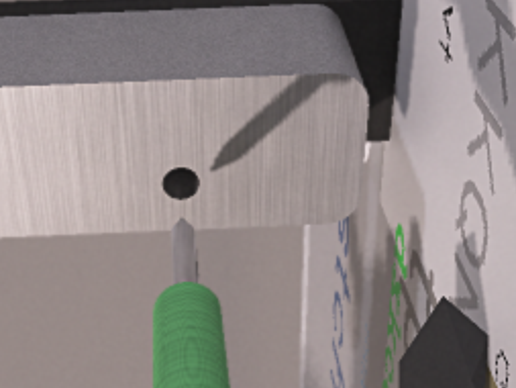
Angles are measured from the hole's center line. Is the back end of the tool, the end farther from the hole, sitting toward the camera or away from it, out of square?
Toward the camera
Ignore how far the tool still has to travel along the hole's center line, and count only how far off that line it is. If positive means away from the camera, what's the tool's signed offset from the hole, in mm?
+2 mm
